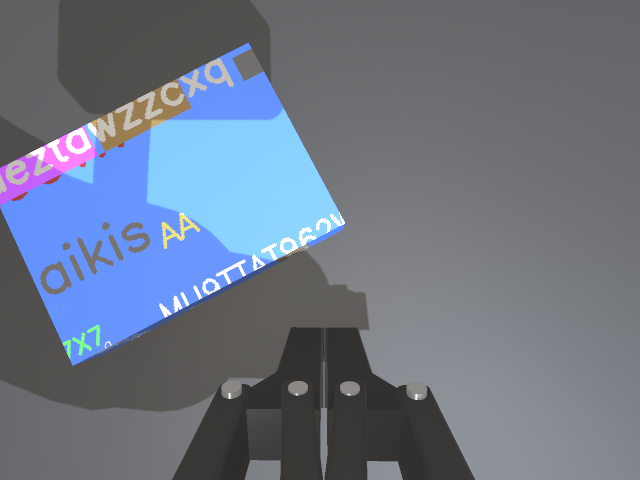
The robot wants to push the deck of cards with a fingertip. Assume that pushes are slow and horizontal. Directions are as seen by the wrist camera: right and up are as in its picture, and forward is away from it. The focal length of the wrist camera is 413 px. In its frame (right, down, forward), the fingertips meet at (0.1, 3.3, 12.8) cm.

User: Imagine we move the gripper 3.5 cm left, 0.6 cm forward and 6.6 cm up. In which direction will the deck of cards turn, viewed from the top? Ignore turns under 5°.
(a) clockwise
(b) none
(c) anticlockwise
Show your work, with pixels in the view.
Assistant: The push goes from (324, 347) to (215, 138).
In the view, it goes mostly up.
The center of mass is at (174, 204). Projected to the push's height, it's at (170, 202).
The push's line passes right of the center of mass.
Pushing up, right of the center of mass, turns it counterclockwise.
Answer: c

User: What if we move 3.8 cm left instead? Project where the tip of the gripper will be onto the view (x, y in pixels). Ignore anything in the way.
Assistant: (201, 347)

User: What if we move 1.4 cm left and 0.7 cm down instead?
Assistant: (279, 369)

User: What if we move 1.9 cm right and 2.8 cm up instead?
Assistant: (384, 258)
